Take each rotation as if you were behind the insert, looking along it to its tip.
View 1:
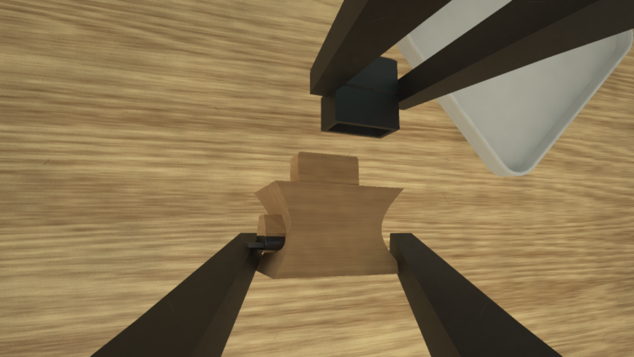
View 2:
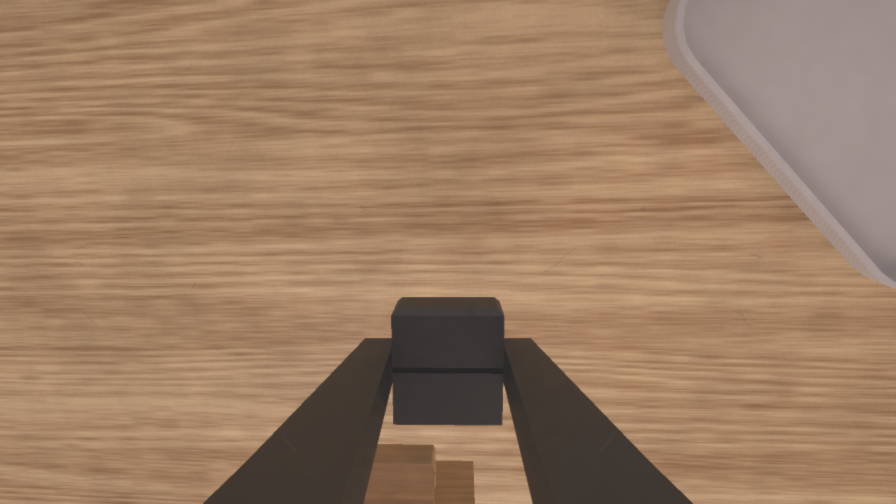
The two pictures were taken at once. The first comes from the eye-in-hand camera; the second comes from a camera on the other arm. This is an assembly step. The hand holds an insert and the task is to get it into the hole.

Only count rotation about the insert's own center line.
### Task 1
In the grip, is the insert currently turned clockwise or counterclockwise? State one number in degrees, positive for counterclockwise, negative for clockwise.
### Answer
-23
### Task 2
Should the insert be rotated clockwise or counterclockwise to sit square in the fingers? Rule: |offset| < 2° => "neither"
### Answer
Counterclockwise
